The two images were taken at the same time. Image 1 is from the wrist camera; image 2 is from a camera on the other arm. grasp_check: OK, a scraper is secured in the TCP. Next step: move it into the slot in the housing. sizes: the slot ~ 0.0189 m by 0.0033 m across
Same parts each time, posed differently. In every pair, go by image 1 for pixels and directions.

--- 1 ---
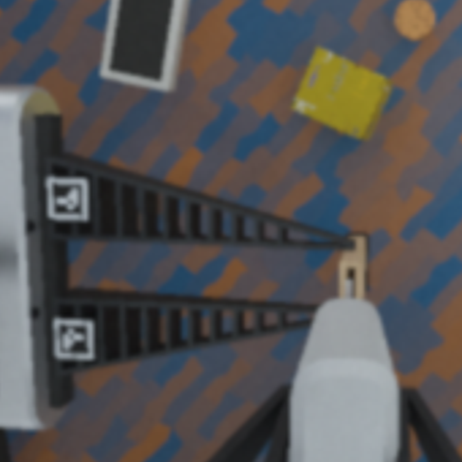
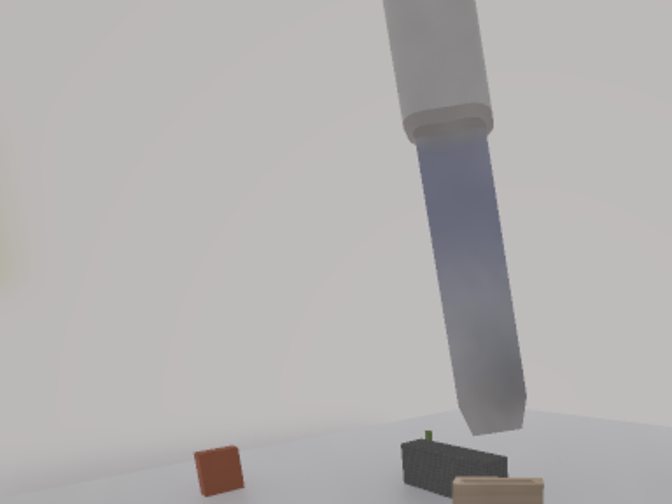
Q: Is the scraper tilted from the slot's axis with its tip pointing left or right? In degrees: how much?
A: 1.3° left
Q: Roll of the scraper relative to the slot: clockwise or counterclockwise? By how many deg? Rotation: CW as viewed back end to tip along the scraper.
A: 0.0°
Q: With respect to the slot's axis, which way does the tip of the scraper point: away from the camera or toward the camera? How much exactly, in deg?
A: 9.5° away
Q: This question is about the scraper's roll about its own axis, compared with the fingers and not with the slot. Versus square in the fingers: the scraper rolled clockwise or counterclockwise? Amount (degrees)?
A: 0.2° counterclockwise

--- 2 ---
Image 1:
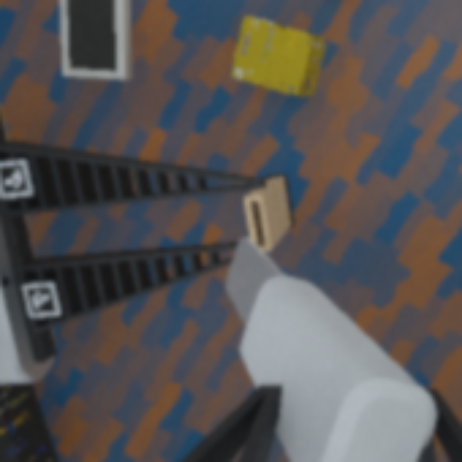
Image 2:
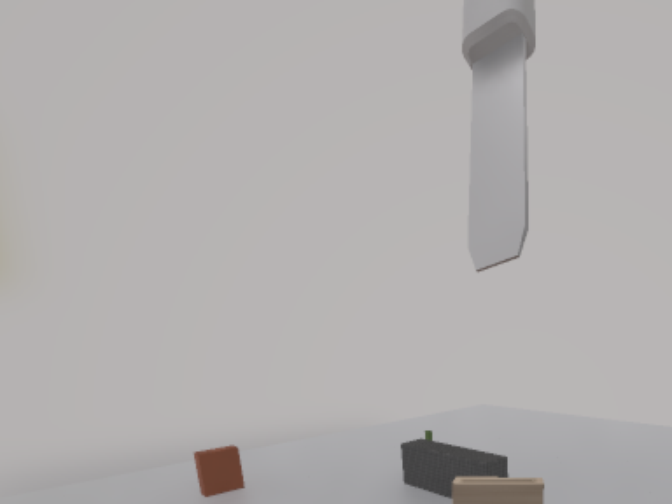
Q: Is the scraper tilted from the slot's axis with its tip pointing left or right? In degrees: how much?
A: 22.1° left
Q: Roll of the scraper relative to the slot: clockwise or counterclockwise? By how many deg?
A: 28.8° clockwise
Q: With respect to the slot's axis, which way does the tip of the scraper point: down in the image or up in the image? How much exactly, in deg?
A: 3.4° down
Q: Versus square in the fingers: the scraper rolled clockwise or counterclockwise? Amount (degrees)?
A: 19.4° clockwise

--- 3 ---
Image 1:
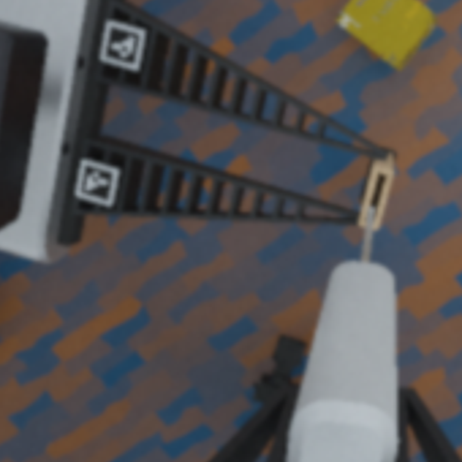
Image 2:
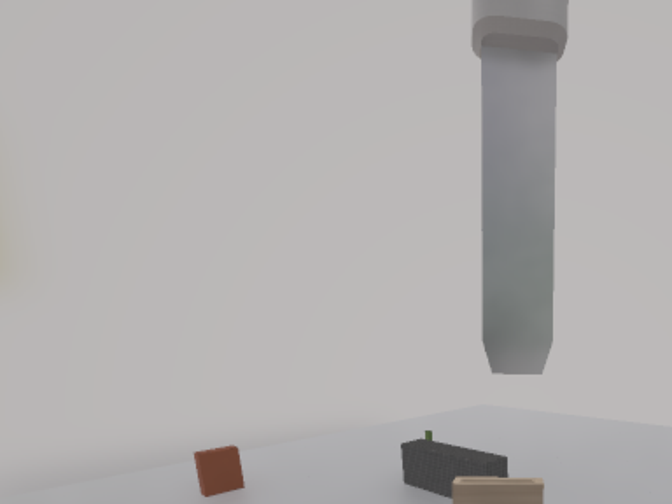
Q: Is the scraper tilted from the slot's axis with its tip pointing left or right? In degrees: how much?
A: 0.0°
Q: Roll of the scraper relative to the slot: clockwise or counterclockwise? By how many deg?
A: 7.7° counterclockwise
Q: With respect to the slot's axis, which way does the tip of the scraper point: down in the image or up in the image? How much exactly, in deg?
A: 0.0°
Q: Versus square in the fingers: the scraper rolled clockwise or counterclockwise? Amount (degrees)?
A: 5.9° clockwise

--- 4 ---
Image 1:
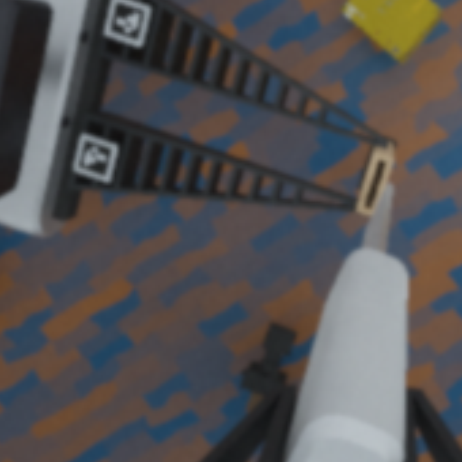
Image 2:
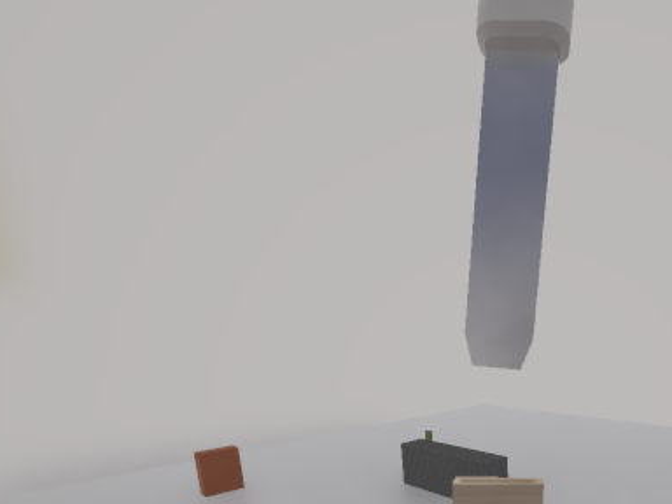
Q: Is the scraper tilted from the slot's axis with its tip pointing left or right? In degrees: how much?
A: 1.8° right
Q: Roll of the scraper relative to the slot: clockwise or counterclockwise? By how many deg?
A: 6.5° clockwise
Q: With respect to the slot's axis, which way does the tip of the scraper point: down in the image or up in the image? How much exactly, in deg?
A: 4.5° up
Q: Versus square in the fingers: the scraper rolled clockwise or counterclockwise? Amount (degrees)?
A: 22.6° clockwise

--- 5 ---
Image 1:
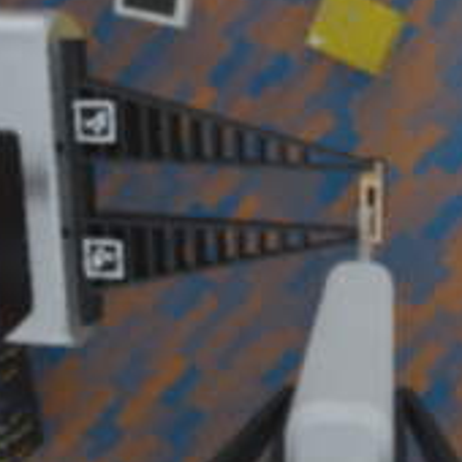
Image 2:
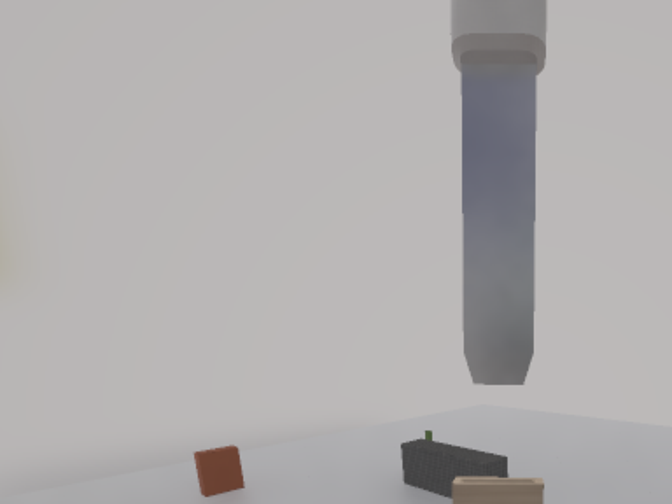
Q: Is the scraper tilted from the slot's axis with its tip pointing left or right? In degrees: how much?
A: 0.0°
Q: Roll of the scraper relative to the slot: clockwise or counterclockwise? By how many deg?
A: 0.0°
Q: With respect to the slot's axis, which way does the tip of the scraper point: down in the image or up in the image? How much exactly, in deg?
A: 0.0°
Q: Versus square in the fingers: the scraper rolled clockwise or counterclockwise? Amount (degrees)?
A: 0.0°
